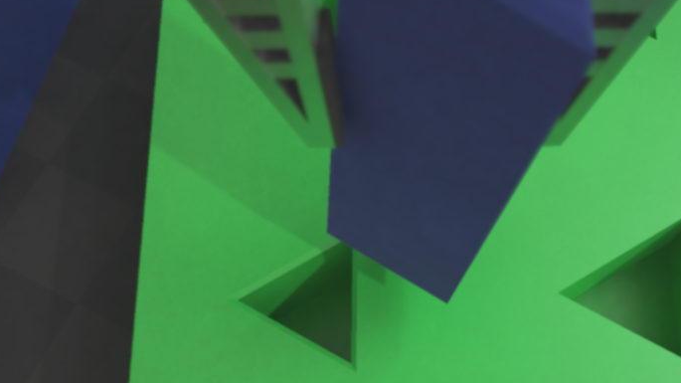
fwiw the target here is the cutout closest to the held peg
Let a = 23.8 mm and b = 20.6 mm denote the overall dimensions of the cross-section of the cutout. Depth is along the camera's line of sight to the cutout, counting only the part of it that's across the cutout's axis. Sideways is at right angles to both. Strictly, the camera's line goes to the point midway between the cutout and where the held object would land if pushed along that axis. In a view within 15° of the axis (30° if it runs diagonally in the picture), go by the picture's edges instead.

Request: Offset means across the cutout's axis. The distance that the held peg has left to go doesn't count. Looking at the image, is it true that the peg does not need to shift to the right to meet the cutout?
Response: Yes

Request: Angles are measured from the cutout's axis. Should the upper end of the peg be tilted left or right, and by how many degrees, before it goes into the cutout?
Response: Left, 9 degrees

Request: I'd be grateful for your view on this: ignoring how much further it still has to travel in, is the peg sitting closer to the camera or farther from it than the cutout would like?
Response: farther

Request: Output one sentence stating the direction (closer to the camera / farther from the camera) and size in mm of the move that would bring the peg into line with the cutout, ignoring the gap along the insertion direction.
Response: Move it 1.2 mm closer to the camera.
